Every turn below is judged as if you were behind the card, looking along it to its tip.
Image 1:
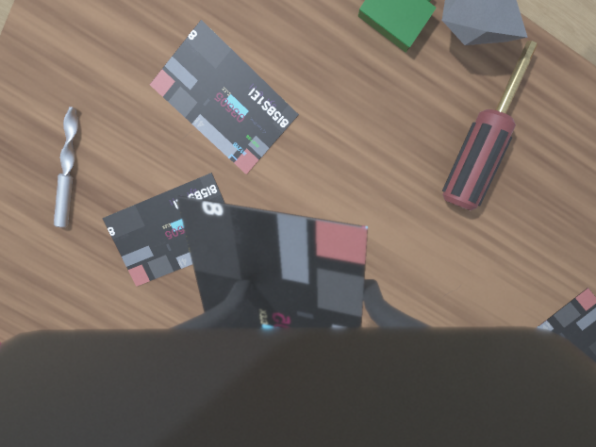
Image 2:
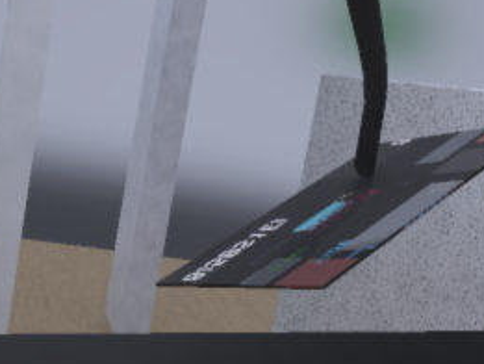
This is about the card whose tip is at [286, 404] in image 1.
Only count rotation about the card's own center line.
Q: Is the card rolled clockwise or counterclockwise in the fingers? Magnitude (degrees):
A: 18 degrees clockwise

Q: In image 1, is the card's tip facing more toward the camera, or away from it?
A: away
